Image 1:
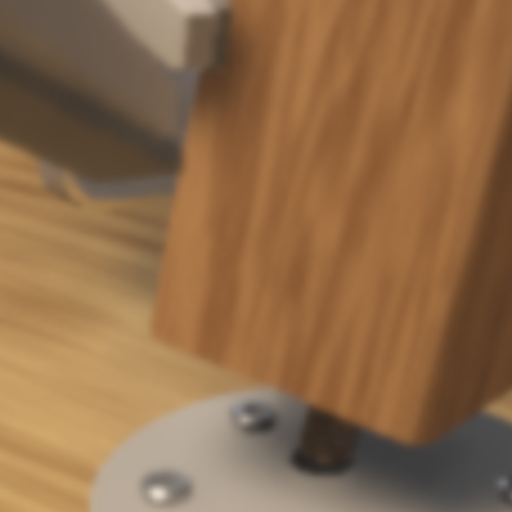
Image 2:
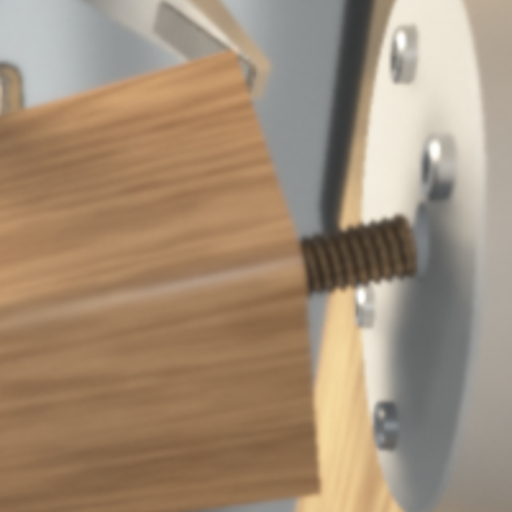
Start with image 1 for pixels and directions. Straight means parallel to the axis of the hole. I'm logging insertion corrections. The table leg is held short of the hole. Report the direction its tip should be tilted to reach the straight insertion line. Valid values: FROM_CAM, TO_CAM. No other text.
FROM_CAM
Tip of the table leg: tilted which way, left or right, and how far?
10° to the left
